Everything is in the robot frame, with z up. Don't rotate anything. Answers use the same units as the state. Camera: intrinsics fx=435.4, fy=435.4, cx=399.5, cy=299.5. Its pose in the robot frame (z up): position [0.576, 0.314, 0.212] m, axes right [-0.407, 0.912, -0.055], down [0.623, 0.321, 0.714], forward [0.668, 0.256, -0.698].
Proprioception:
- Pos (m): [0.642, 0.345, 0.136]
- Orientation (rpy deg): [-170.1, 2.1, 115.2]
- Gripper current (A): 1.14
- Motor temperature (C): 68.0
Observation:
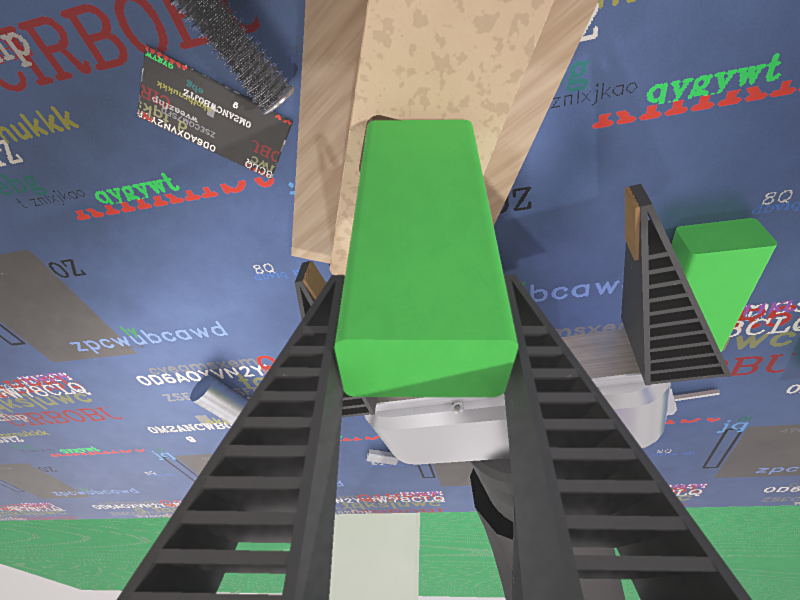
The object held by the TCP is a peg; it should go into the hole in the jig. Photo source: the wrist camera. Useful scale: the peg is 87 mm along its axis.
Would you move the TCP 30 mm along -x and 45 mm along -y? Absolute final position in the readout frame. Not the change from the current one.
[0.612, 0.300, 0.136]
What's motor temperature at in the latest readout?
68.0 C
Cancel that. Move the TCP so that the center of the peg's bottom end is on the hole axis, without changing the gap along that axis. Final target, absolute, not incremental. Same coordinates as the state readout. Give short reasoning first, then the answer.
Now at [0.642, 0.345, 0.136]
Move by [0.004, 0.001, 0.000]
x: 0.642 + 0.004 = 0.646
y: 0.345 + 0.001 = 0.346
z: 0.136 + 0.000 = 0.136
=> [0.646, 0.346, 0.136]
